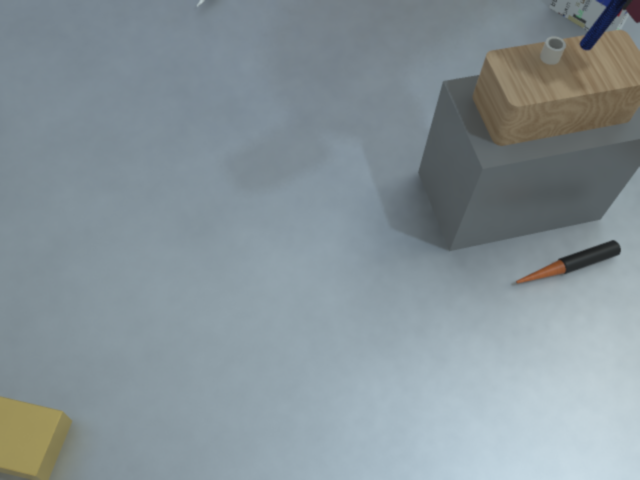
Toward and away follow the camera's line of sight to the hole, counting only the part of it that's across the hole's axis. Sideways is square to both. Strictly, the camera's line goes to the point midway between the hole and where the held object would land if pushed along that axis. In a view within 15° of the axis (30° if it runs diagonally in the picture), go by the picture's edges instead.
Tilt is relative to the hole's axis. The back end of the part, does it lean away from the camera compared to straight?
No

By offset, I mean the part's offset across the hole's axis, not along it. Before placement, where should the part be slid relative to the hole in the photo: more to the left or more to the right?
It should be slid more to the left.

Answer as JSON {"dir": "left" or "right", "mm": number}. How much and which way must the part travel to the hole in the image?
{"dir": "left", "mm": 16.0}

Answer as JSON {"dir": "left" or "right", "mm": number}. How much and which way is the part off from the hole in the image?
{"dir": "right", "mm": 16.0}

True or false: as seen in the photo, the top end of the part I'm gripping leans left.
False

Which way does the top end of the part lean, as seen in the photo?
Right

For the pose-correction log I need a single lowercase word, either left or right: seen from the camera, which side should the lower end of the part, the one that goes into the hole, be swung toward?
right
